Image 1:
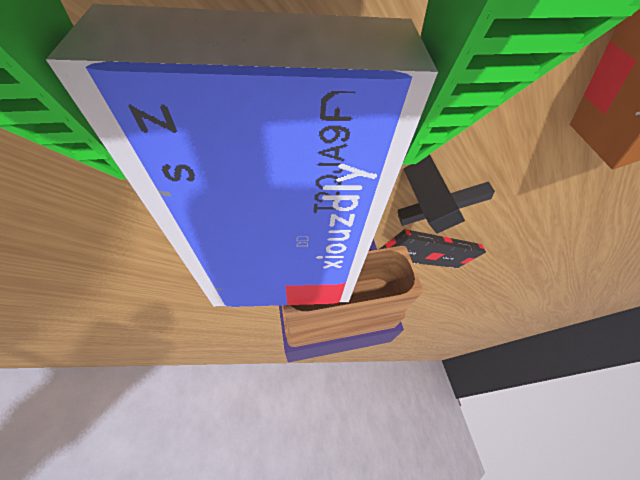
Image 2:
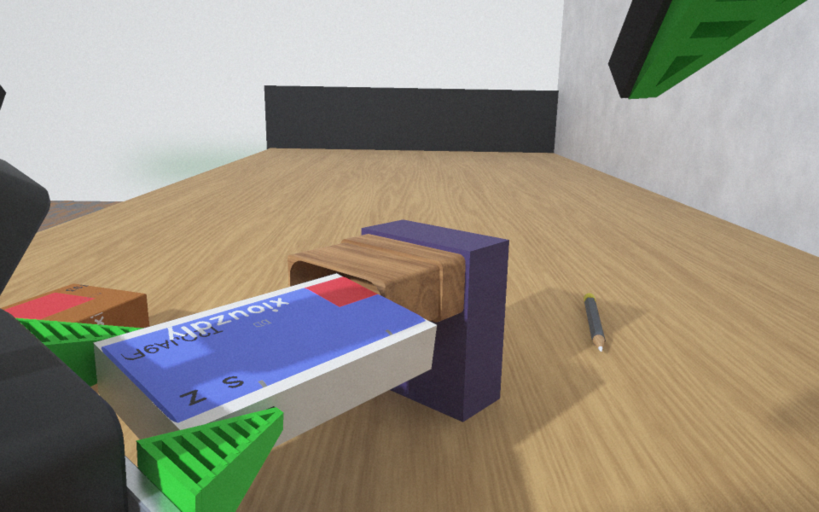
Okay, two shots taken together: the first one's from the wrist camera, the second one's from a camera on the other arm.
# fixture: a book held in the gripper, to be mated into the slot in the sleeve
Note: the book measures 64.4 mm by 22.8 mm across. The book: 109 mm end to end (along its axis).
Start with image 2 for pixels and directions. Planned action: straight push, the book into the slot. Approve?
Not yet. Tilt the book's back end 2° to the near side, pivoting on its tip. Twist it 8° counterclockwise, as seen from its back end. Move the book 17 mm toward the top of the picture and 29 mm to the far side. Then push it straight in.
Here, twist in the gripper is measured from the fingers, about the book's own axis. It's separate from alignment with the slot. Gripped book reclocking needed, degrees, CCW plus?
+2°
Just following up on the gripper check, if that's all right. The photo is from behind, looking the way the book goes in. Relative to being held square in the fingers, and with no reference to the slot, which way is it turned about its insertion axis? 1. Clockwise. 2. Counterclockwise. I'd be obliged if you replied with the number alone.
1
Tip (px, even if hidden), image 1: (283, 283)
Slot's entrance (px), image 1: (350, 279)
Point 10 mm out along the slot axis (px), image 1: (352, 270)
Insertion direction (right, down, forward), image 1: [-0.04, 0.51, 0.86]
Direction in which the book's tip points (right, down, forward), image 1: [-0.06, 0.54, 0.84]
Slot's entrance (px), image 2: (333, 294)
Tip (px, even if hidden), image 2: (380, 318)
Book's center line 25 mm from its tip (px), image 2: (337, 334)
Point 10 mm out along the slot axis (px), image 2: (317, 299)
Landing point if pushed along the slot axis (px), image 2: (382, 317)
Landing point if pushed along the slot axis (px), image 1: (283, 284)
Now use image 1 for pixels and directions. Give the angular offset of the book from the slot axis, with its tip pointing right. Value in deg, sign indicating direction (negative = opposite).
-1
